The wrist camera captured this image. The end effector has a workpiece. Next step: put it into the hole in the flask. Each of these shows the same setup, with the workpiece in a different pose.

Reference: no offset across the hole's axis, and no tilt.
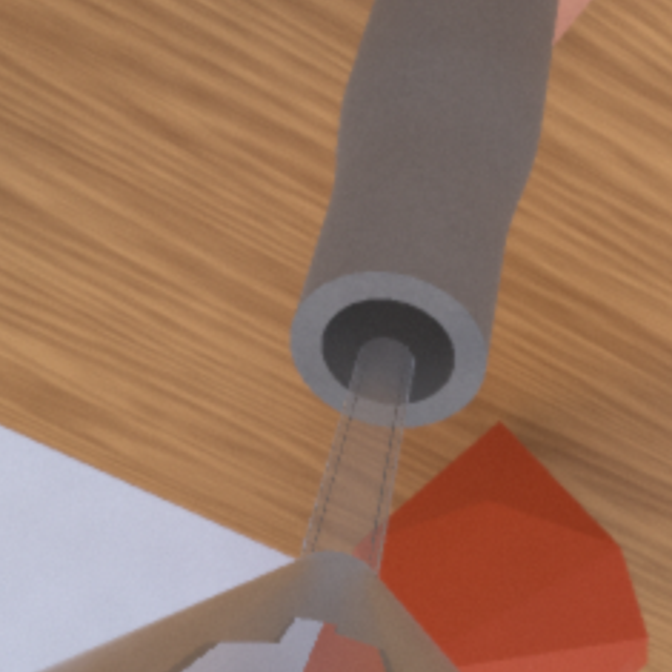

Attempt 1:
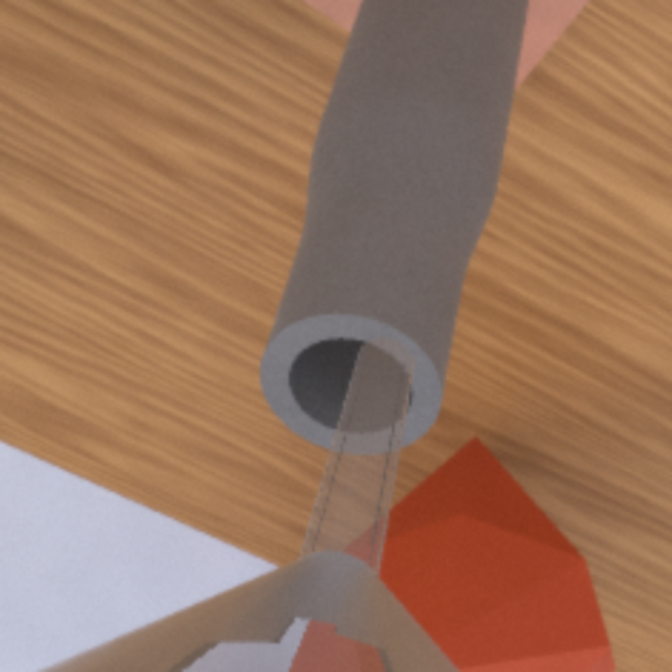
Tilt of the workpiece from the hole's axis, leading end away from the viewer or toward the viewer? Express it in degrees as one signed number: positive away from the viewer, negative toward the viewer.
0

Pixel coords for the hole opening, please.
x=350, y=387

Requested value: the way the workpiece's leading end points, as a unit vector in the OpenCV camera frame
[0.10, -0.72, 0.69]

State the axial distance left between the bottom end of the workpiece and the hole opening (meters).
0.0067 m

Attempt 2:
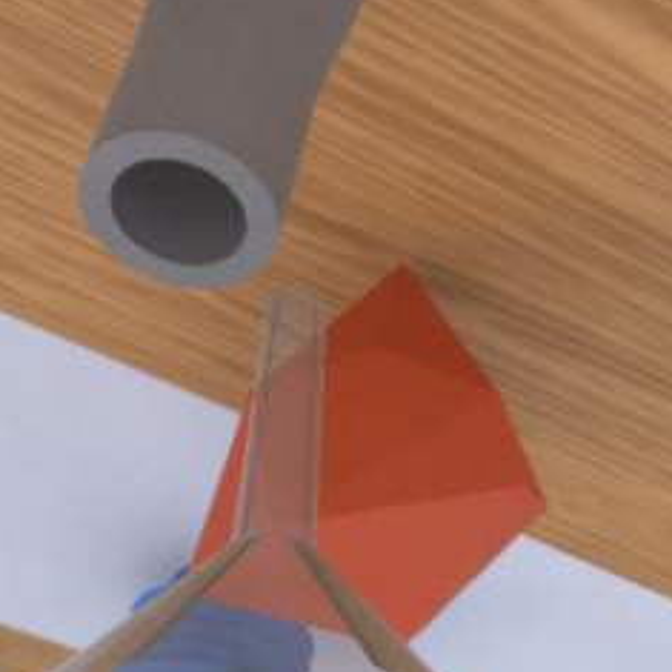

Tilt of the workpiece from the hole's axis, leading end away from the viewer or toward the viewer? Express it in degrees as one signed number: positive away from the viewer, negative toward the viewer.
2

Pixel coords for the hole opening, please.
x=178, y=214

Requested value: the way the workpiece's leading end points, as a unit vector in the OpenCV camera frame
[-0.01, -0.80, 0.60]

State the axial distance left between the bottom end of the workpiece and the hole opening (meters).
0.0073 m

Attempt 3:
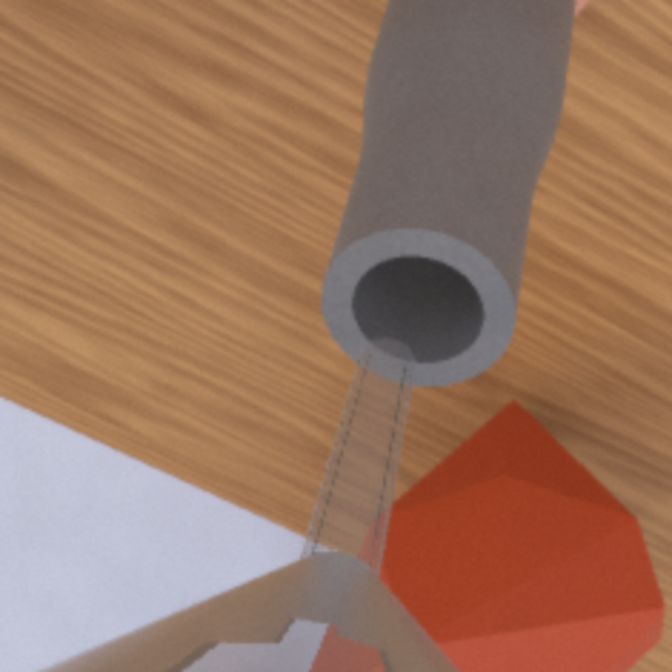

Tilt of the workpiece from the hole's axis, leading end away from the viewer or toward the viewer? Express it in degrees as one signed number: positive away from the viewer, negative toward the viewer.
0

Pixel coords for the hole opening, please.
x=417, y=311

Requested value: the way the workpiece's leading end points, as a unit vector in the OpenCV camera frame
[0.10, -0.72, 0.69]

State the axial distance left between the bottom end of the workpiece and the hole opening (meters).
0.0057 m

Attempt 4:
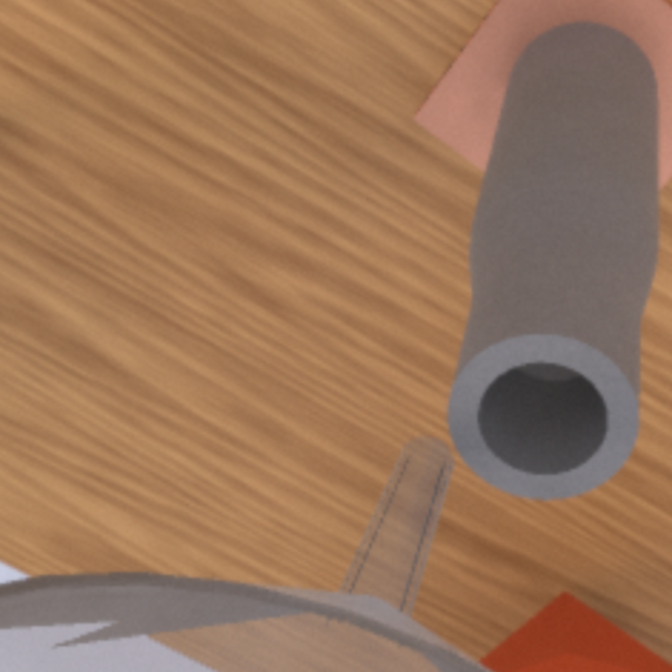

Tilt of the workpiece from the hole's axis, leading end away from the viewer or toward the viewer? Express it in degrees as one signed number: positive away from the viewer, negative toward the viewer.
1

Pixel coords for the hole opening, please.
x=542, y=420

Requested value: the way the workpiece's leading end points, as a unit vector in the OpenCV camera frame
[0.15, -0.54, 0.83]

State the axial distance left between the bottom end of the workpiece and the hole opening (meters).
0.0022 m

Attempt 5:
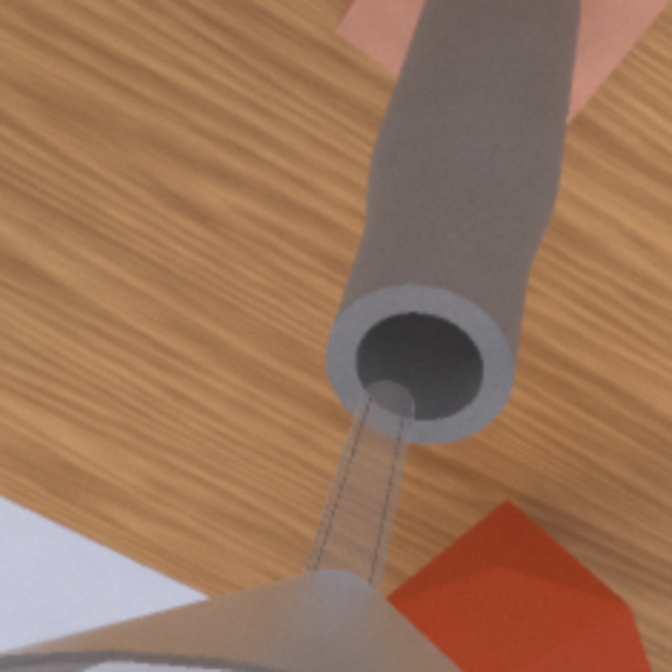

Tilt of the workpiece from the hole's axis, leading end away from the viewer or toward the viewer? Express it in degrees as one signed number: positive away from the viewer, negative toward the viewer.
0

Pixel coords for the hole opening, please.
x=419, y=367

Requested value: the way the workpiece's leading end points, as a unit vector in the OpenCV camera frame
[0.10, -0.64, 0.76]

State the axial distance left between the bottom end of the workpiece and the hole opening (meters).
0.0052 m

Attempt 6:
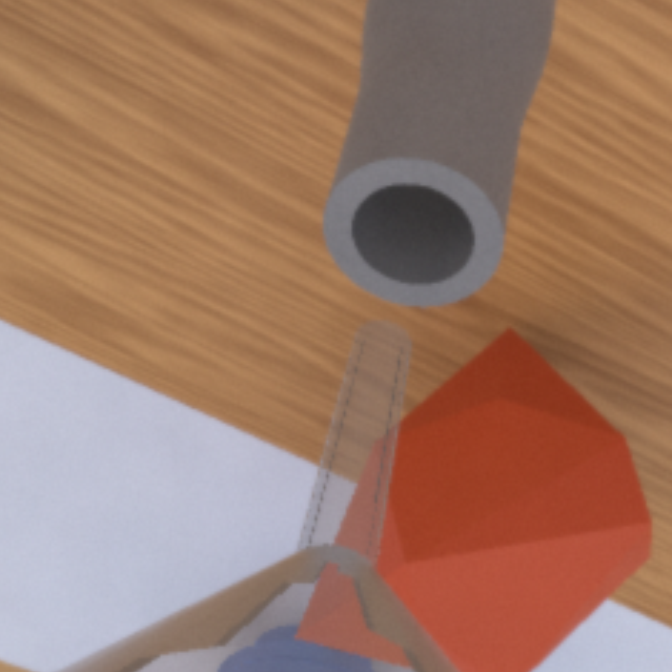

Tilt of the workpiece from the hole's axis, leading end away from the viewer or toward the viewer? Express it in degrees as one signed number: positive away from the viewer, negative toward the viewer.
0

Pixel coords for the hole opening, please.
x=413, y=235

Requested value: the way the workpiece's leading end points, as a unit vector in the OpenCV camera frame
[0.10, -0.75, 0.66]

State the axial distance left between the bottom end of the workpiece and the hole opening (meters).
0.0193 m

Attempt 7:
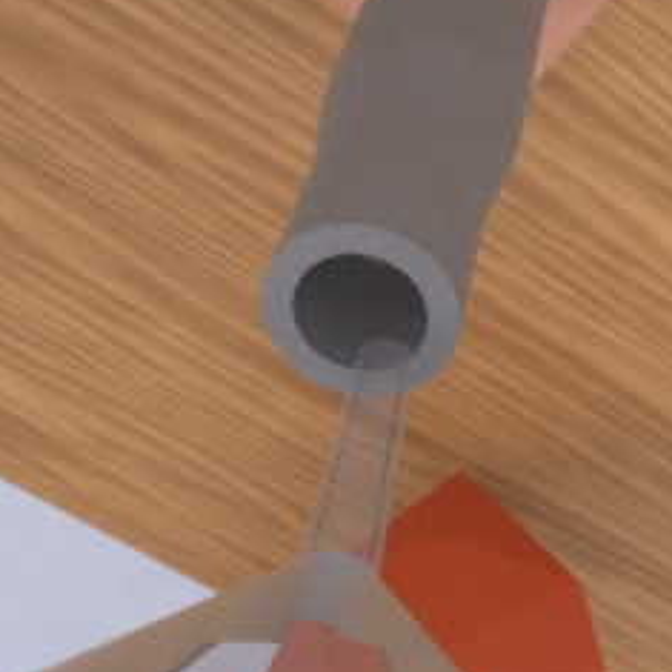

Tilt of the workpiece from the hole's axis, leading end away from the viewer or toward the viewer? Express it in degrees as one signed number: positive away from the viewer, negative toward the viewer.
-5

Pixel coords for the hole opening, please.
x=360, y=314

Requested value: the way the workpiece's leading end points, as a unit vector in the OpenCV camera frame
[0.10, -0.72, 0.69]

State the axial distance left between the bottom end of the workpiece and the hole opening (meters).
0.0011 m
